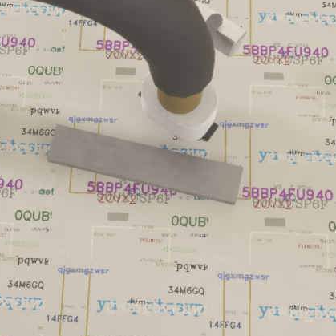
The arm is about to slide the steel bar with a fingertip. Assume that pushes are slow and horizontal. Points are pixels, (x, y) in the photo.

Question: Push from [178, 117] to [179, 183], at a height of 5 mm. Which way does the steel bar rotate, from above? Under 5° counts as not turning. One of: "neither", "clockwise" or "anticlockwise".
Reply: clockwise
